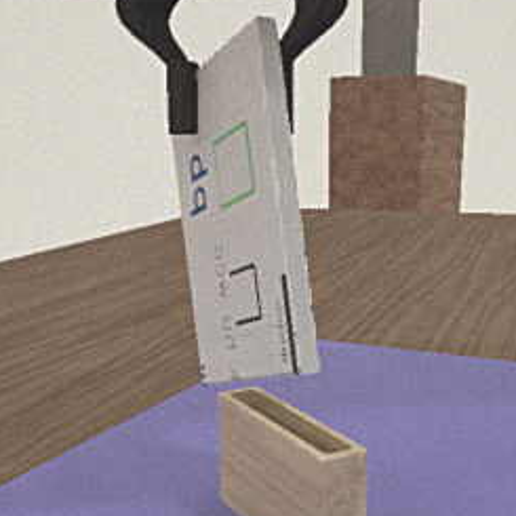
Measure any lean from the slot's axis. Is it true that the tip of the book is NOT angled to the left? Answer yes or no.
yes
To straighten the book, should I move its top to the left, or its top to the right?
Top to the right
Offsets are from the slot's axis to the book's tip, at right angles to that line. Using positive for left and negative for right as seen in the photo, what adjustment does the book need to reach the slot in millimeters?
-9 mm
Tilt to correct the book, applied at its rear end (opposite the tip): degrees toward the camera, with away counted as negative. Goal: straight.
17.0°
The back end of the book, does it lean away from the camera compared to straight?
Yes
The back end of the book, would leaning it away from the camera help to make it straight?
No
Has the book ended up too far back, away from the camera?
No
